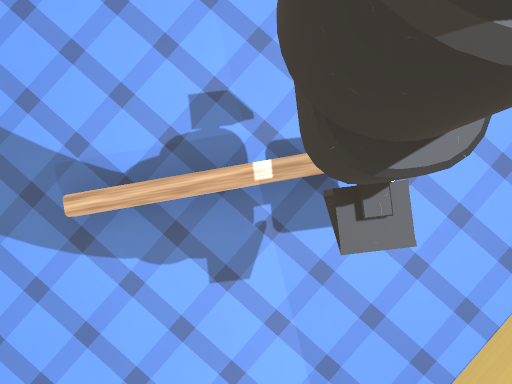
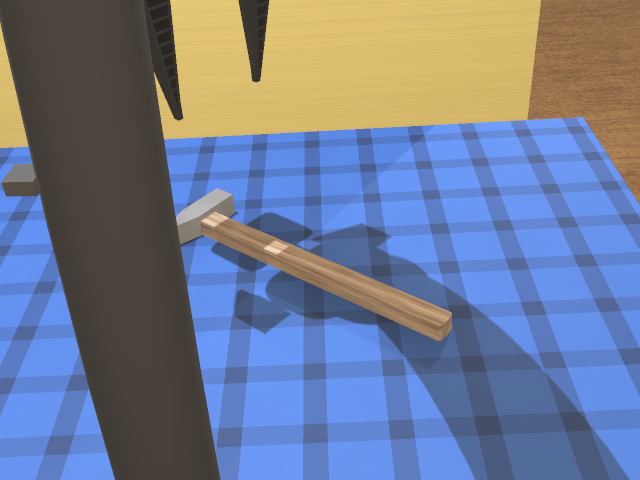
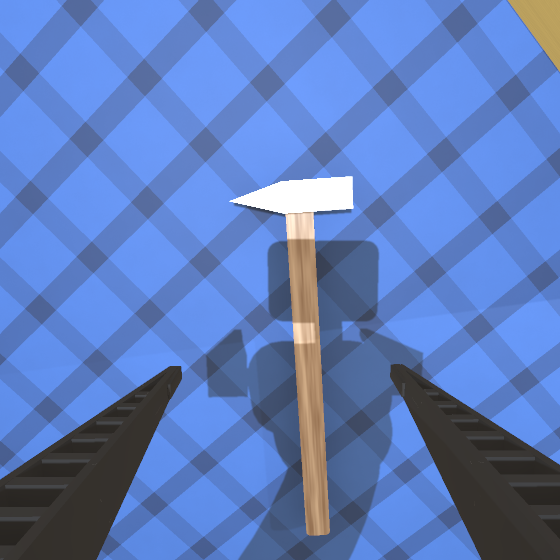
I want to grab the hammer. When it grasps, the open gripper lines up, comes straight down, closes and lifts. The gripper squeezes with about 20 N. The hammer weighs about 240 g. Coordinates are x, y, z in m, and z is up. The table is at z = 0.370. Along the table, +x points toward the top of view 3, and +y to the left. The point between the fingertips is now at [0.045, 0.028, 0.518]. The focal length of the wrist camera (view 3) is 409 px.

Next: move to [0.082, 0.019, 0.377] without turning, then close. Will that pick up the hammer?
Yes.

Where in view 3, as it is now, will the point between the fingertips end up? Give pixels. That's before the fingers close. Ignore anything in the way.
[299, 233]

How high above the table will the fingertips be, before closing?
0.007 m
